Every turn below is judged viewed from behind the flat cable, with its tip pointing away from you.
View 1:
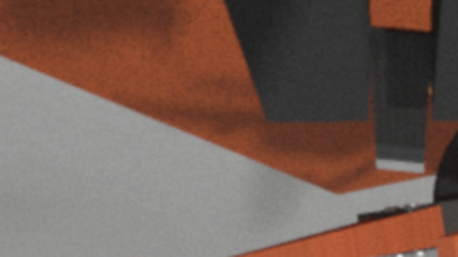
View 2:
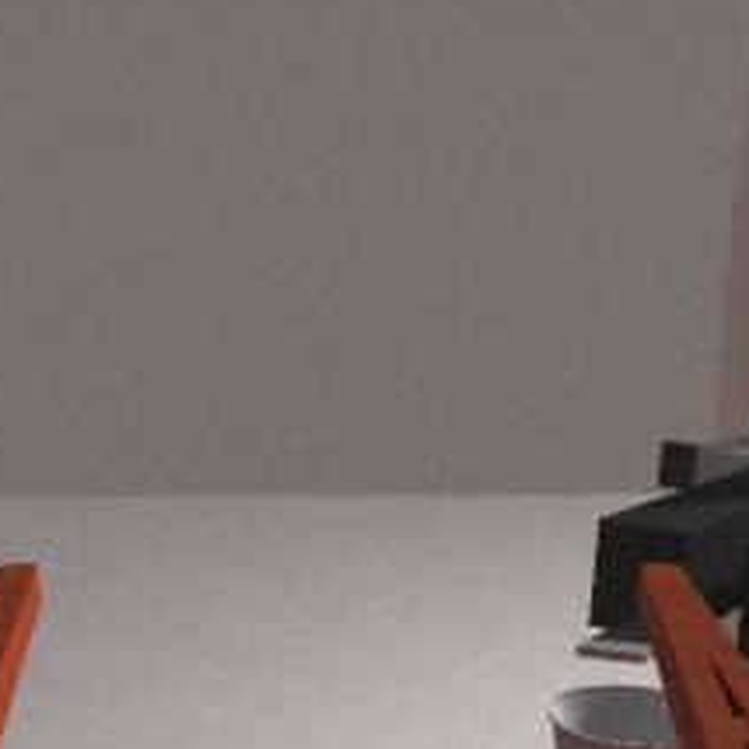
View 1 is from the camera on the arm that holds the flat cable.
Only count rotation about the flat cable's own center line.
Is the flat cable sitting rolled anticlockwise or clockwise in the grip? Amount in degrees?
6° clockwise
